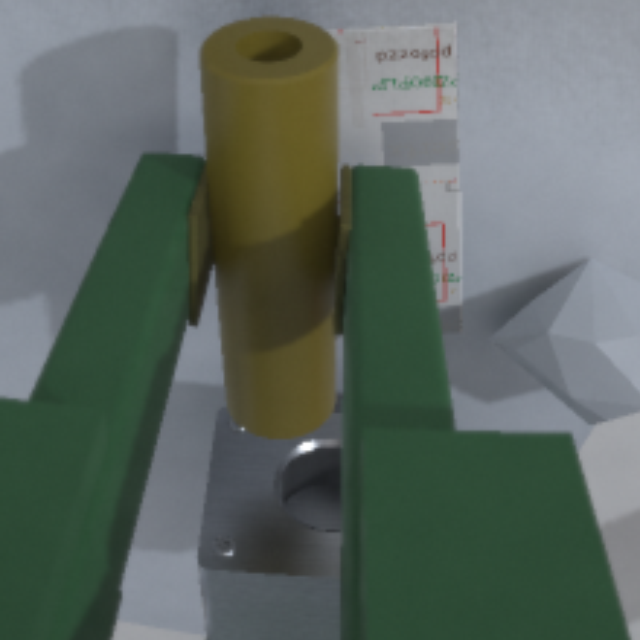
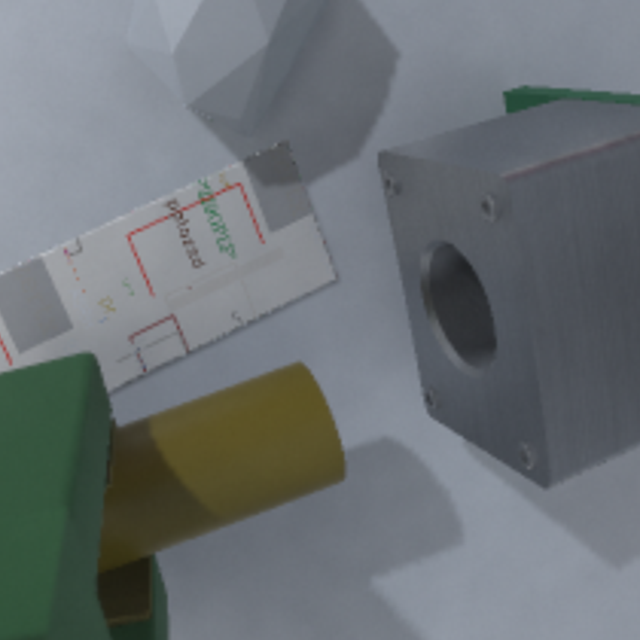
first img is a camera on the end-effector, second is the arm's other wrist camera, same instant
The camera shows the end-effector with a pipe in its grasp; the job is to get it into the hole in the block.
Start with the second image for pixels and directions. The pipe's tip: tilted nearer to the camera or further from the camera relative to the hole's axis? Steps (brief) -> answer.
If it were straight, the pipe would be seen about 73° from end-on
It's seen about 78° from end-on
Its rear end leans 78 - 73 = 5° further from the camera, so its tip points nearer to the camera
Final answer: nearer
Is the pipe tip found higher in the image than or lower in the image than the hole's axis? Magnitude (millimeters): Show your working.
Tip at [319, 421], hole at [456, 309]
Gap along the axis ≈ 28.7 mm
Pushed straight in, it lands at [462, 367]
Its miss has a component of 56.8 px toward the bottom of the picture
Scale that way ≈ 5.7 px/mm
Offset = 56.8 / 5.7 = 10.0 mm
Final answer: 10.0 mm lower
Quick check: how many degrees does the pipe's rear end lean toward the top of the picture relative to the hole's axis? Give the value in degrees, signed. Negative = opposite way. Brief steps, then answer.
Tip at [319, 421]
30 mm back along its center line: [153, 483]
If it were straight, that would be at [154, 481]
The difference has a component of 1.9 px toward the bottom of the picture
At about 6.04 px/mm, that's 1.9 / 6.04 = 0.3 mm
Its rear end leans asin(0.3 / 30) = 1° that way, so its tip points toward the top of the picture
Final answer: -1
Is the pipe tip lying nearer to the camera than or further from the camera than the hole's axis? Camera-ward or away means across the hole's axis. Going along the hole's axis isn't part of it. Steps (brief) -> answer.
The second image: tip at [319, 421], hole at [456, 309]
The first image: tip at [280, 398], hole at [331, 484]
Let g be the gap along the axis, d the offset away from the second image's camera, and s the offset downward in the second image
s ≈ 10.0 mm
In the second image it looks 28.1 mm out along the axis: 0.9 g + 0.44 d - 0.01 s = 28.1
In the first image it looks 16.5 mm out along the axis: 0.55 g + 0.75 d - 0.36 s = 16.5
Solving: g = 28.4 mm, d = 6.0 mm
Final answer: further
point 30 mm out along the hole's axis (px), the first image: [337, 402]
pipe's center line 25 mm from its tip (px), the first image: [277, 307]
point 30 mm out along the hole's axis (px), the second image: [301, 364]
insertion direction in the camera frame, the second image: [0.93, -0.31, 0.18]
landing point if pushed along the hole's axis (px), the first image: [279, 476]
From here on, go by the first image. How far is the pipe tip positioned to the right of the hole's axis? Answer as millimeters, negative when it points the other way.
-11.4
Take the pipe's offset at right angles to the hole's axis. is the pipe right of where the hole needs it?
no
